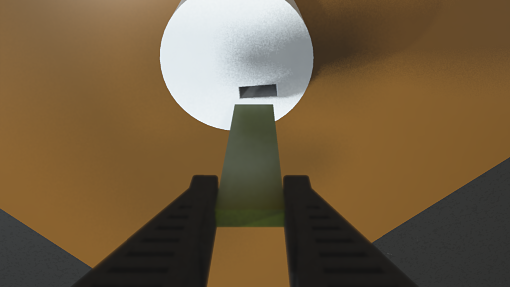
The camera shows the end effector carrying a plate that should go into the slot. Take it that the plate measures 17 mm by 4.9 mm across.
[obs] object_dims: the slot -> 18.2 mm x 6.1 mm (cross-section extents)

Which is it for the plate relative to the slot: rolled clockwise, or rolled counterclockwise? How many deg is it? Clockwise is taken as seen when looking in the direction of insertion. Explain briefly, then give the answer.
Across its tip, its midline runs from (234, 109) to (273, 109)
Matched to the slot, that would run from (234, 110) to (273, 107)
So it's rolled about 4° clockwise
Answer: clockwise, 4°

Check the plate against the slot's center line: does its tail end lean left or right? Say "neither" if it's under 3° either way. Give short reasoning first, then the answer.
Tip at (253, 109)
50 mm back along its center line: (252, 153)
If it were straight, that would be at (256, 173)
The difference has a component of 2.7 px left
At about 2.98 px/mm, that's 2.7 / 2.98 = 0.9 mm
Its tail end leans asin(0.9 / 50) = 1° that way, so its tip points right
Answer: neither

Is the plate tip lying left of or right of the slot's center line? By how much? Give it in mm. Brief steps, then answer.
Tip at (253, 109), slot at (258, 91)
Gap along the axis ≈ 20.3 mm
Pushed straight in, it lands at (253, 90)
Its miss has a component of 4.9 px left
Scale that way ≈ 2.09 px/mm
Offset = 4.9 / 2.09 = 2.3 mm
Answer: left, 2.3 mm

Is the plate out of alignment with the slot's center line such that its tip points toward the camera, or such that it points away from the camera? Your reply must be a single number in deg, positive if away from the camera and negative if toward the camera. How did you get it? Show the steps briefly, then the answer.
If it were straight, the plate would be seen about 26° from end-on
It's seen about 17° from end-on
Its tail end leans 26 - 17 = 9° toward the camera, so its tip points away from the camera
Answer: +9
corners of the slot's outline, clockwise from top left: (238, 87), (276, 84), (277, 96), (239, 98)
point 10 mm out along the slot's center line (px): (258, 100)
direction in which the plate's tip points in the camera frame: [0.01, -0.36, 0.93]
